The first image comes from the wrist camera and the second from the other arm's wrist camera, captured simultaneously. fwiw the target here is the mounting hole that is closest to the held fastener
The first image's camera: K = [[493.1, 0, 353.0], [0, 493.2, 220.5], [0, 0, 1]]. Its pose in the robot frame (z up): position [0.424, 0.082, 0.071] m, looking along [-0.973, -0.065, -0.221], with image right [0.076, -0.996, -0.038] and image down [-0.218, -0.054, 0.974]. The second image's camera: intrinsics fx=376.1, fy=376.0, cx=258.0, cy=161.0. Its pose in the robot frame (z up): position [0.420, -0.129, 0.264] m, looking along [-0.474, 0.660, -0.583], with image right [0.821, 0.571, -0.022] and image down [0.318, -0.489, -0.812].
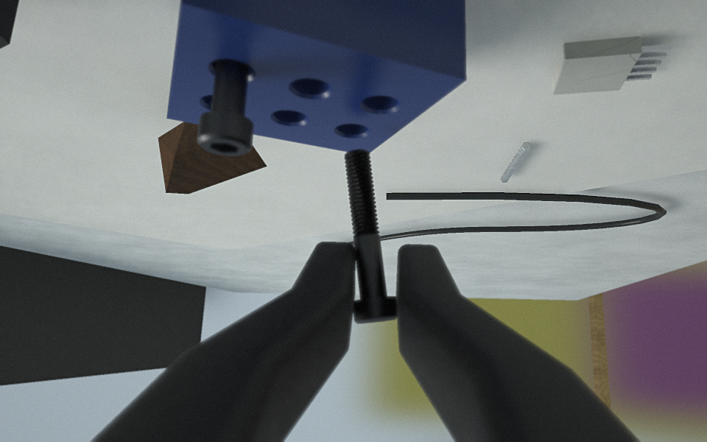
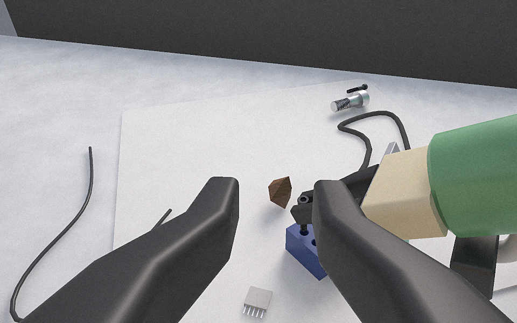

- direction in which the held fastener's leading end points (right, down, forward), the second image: [0.09, 0.73, 0.68]
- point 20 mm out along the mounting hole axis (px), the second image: (305, 215)
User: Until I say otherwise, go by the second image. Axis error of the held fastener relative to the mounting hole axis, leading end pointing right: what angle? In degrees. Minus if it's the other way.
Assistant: +3
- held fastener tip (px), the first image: (356, 153)
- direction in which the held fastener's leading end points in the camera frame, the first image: [-0.11, -0.97, 0.22]
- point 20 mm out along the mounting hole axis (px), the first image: (348, 216)
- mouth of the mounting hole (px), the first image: (352, 131)
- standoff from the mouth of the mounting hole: 5.4 mm
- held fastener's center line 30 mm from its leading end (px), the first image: (372, 285)
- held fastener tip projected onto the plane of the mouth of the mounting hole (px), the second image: (303, 233)
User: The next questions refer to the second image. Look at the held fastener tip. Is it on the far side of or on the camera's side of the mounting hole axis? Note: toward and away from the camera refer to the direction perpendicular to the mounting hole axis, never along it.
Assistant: camera's side
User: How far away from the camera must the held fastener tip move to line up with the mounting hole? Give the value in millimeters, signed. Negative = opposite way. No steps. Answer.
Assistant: +1.2
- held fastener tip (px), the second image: (303, 228)
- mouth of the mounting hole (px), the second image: (304, 232)
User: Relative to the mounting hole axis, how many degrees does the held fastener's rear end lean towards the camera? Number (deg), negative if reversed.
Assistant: +8
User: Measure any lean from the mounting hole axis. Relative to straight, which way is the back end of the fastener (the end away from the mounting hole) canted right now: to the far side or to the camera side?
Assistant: Camera side
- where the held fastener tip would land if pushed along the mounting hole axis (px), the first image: (357, 131)
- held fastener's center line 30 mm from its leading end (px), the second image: (303, 205)
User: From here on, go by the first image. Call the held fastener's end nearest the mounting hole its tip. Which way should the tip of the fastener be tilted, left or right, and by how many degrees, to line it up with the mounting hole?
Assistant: Right, 8 degrees
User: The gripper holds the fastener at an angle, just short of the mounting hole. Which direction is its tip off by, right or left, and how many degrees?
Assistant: Left, 8 degrees
